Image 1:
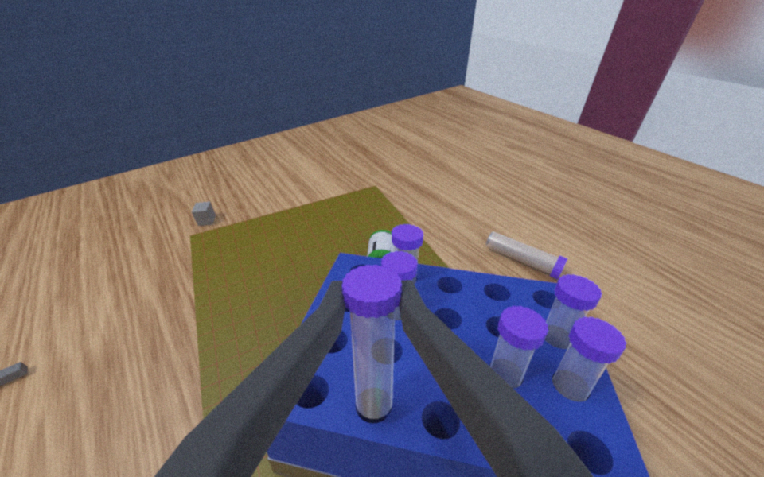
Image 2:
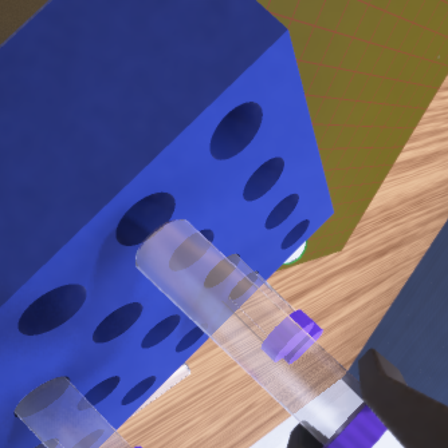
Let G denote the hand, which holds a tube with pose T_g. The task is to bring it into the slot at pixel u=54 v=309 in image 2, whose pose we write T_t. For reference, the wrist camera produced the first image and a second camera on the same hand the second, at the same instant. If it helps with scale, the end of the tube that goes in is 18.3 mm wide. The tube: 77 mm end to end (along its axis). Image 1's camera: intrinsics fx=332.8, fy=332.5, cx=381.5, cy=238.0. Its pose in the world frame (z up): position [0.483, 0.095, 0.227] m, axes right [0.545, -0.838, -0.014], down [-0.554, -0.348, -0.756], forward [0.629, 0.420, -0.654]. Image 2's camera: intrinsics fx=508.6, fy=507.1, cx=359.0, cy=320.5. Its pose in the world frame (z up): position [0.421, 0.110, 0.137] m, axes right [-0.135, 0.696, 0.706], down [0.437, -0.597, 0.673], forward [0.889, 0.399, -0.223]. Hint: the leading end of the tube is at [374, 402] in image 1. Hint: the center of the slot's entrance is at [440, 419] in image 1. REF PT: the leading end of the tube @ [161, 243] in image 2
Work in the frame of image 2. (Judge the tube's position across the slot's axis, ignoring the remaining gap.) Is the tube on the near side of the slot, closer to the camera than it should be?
Yes
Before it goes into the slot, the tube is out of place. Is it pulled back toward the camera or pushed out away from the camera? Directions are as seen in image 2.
Pulled back
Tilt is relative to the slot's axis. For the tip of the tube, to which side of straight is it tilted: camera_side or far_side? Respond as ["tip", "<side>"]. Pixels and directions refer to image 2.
["tip", "camera_side"]
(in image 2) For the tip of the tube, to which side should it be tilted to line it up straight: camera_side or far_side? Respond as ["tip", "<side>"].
["tip", "far_side"]
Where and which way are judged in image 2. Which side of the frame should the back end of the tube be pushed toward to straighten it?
Left
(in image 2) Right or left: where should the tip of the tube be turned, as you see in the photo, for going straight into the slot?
right
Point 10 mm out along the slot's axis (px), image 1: [442, 408]
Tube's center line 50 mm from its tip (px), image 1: [372, 331]
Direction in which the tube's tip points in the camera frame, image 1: [0.00, 0.86, 0.52]
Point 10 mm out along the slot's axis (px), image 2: [78, 335]
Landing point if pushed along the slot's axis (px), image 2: [136, 218]
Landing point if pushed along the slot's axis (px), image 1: [374, 412]
